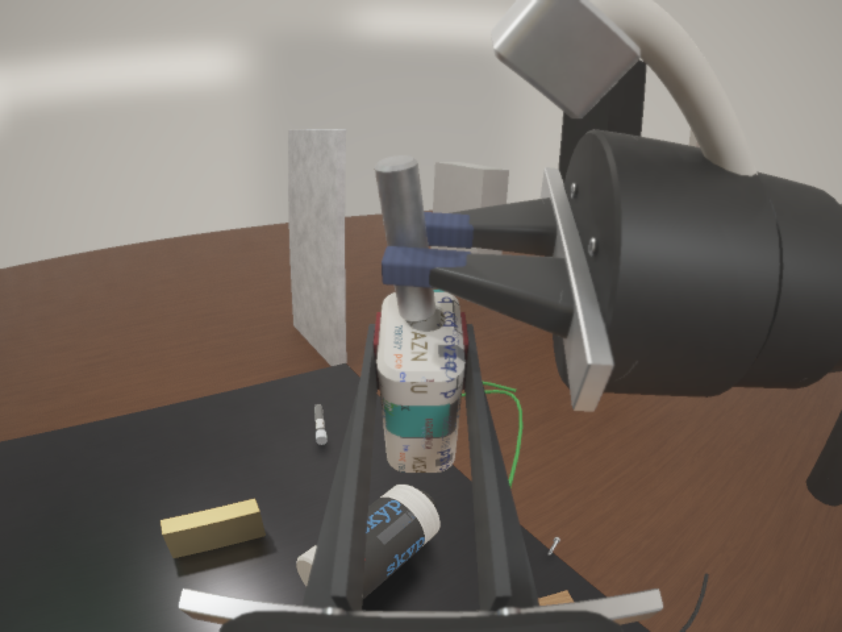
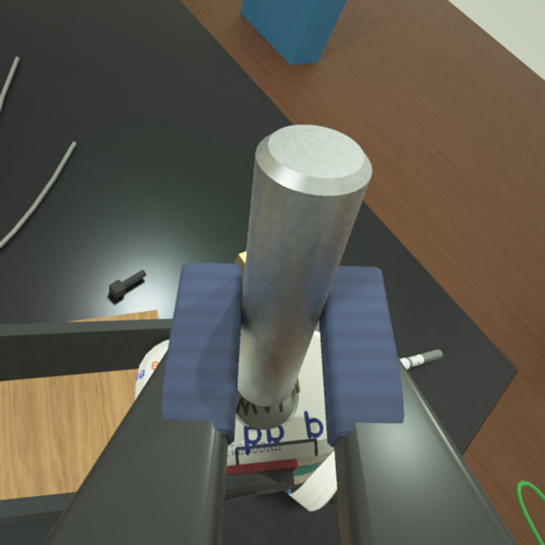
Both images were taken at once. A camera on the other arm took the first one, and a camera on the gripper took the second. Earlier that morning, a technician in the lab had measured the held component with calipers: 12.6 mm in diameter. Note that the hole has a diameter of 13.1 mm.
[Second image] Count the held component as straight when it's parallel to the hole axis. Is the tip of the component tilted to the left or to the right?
The tip is tilted to the left.

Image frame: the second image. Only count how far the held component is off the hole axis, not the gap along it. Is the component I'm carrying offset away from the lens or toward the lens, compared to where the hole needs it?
It's offset away from the lens.

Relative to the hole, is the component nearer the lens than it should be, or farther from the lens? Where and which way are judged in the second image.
Farther

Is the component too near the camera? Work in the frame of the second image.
No

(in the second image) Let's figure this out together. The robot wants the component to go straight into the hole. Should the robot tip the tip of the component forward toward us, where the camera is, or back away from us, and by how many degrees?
Back away from us, 7 degrees.

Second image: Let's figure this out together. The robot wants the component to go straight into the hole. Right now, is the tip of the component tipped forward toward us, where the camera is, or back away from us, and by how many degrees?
Forward toward us, 7 degrees.

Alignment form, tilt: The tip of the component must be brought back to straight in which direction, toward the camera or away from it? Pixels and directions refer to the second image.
The tip must be brought back 7° away from the camera.
